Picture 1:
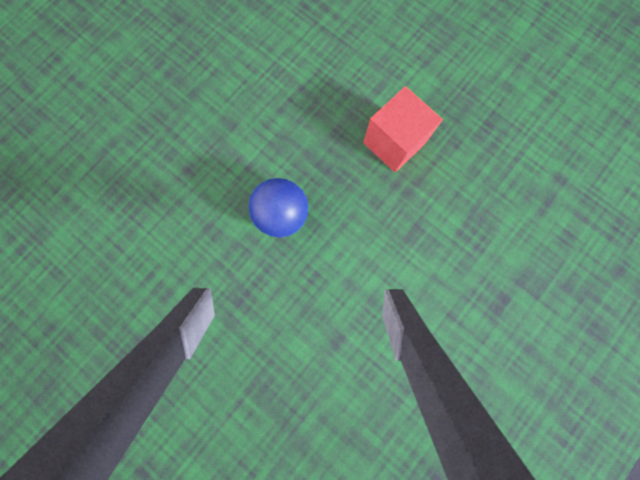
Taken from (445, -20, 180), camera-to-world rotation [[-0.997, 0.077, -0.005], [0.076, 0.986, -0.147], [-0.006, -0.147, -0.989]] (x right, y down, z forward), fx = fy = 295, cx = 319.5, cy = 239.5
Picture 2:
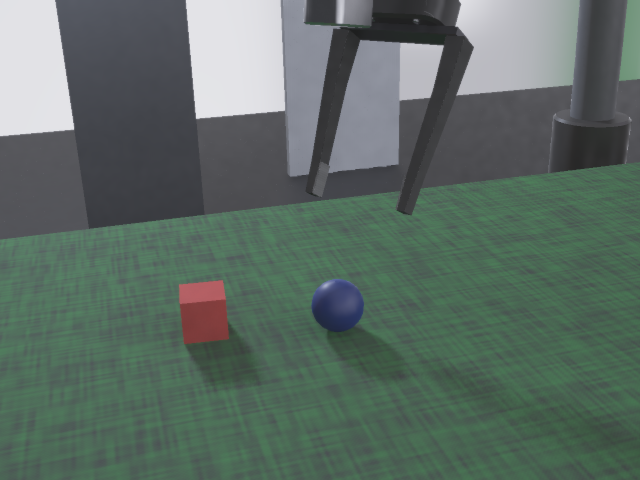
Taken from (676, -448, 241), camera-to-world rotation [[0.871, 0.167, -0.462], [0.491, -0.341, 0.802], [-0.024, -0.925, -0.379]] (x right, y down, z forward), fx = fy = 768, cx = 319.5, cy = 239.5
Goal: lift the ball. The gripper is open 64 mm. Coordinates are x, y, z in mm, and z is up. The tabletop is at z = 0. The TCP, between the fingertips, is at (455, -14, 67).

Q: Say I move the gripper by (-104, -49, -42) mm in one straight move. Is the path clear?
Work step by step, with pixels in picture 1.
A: Path of the gripper's tip: (297, 302) to (489, 190)
Height above the table: 67 mm to 26 mm
Nothing is in the way.
Answer: Yes

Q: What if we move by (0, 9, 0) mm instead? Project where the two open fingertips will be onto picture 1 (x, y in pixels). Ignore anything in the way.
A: (213, 327) and (386, 328)

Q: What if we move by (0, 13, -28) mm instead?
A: (235, 327) and (373, 328)

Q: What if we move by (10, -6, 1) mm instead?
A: (184, 287) and (355, 288)

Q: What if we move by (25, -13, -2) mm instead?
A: (149, 271) and (314, 272)
